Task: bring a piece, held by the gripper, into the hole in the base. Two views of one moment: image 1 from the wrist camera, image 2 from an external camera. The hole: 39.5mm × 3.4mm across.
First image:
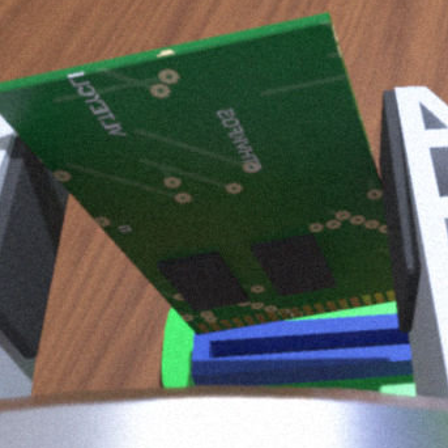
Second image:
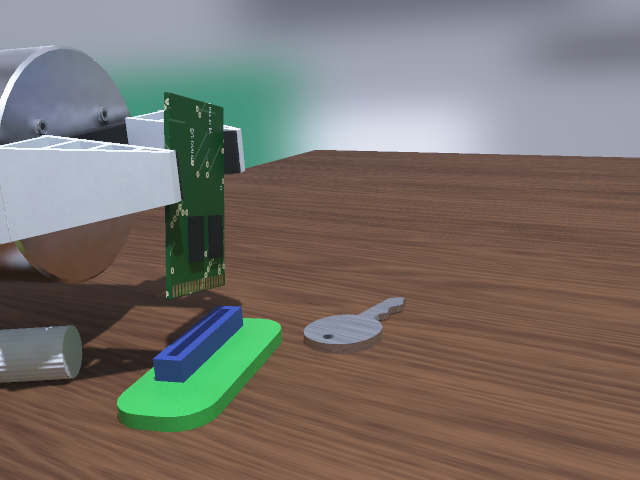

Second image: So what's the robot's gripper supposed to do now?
Swing the piece's top 6.4° to the left and 10.7° nearer to the camera, pivoting on its tip. Shift the piece 2.0 mm nearer to the camera. Then guide it straight in.
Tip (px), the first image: (304, 313)
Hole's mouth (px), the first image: (318, 341)
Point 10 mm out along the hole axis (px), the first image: (317, 316)
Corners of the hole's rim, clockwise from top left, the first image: (209, 340), (425, 325), (427, 343), (208, 358)
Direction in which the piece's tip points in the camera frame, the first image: [0.20, 0.59, 0.78]
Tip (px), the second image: (197, 291)
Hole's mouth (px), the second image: (200, 330)
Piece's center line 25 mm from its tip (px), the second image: (196, 213)
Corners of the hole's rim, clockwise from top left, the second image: (166, 355), (221, 308), (230, 309), (176, 356)
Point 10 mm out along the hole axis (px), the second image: (197, 301)
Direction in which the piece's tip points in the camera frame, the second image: [0.00, 1.00, 0.05]
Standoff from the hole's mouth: 12.5 mm
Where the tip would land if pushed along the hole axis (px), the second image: (202, 328)
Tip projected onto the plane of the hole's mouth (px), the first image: (308, 344)
